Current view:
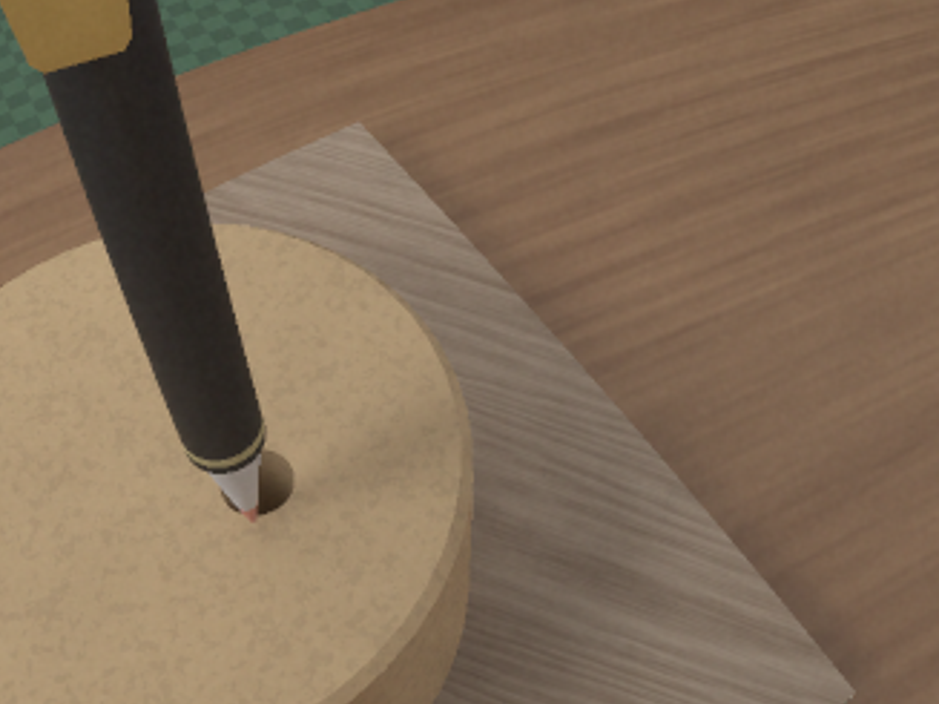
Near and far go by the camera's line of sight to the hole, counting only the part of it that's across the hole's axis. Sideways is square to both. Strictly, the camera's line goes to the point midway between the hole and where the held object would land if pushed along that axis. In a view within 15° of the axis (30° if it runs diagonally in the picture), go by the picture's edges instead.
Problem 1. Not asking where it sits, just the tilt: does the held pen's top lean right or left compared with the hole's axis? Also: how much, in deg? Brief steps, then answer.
Leading end at [253, 519]
50 mm back along its center line: [178, 299]
If it were straight, that would be at [182, 295]
The difference has a component of 4.9 px left
At about 9.56 px/mm, that's 4.9 / 9.56 = 0.5 mm
Its top leans asin(0.5 / 50) = 1° that way, so its leading end points right
Answer: left, 1 deg
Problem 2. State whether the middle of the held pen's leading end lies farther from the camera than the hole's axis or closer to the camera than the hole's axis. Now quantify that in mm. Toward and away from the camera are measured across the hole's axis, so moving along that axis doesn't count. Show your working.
Leading end at [253, 519], hole at [257, 482]
Gap along the axis ≈ 0.2 mm
Pushed straight in, it lands at [253, 519]
Its miss has a component of 34.7 px closer to the camera
Scale that way ≈ 6.01 px/mm
Offset = 34.7 / 6.01 = 5.8 mm
Answer: closer, 5.8 mm
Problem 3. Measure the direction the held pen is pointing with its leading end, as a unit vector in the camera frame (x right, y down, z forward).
[-0.03, 0.42, 0.91]
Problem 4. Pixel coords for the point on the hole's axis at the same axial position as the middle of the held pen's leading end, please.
[257, 481]
